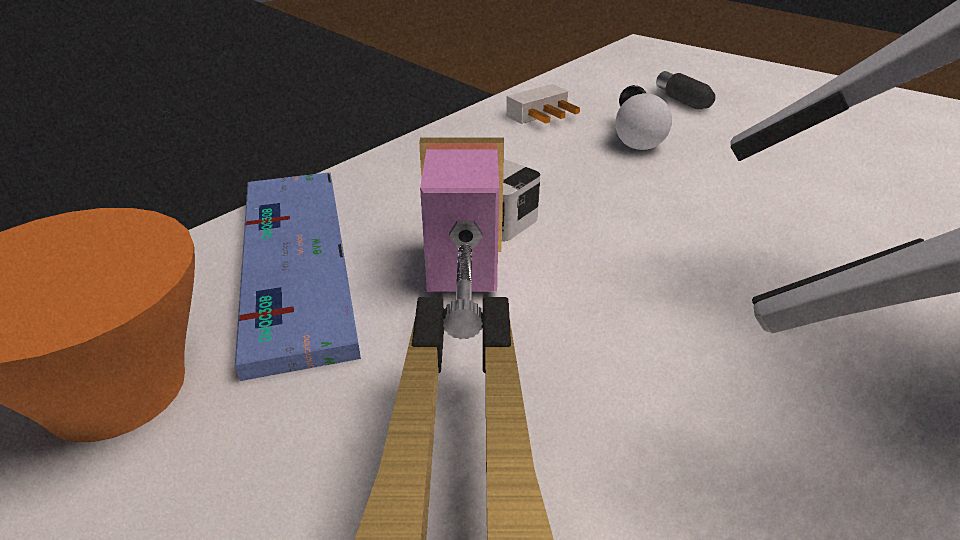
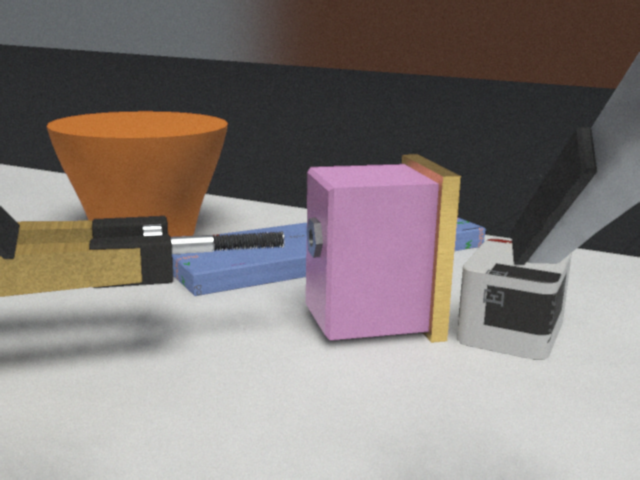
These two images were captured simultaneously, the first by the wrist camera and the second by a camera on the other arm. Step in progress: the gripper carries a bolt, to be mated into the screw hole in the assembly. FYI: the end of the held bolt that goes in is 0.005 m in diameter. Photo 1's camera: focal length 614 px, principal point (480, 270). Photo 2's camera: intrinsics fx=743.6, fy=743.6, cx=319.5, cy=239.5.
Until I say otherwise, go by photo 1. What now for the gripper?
It's lined up and straight, so guide it straight in.
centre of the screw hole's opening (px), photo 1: (465, 236)
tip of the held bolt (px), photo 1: (465, 249)
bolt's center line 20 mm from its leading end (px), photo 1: (464, 284)
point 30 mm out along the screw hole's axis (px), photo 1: (463, 287)
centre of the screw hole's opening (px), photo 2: (311, 237)
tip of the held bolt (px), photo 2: (283, 239)
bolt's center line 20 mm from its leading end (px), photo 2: (214, 243)
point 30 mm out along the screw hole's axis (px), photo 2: (208, 243)
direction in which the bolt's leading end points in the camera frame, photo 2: [0.97, -0.05, 0.24]
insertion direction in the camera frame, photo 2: [0.97, -0.05, 0.24]
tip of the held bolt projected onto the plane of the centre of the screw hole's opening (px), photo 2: (311, 237)
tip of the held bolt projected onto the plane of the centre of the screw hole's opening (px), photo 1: (465, 236)
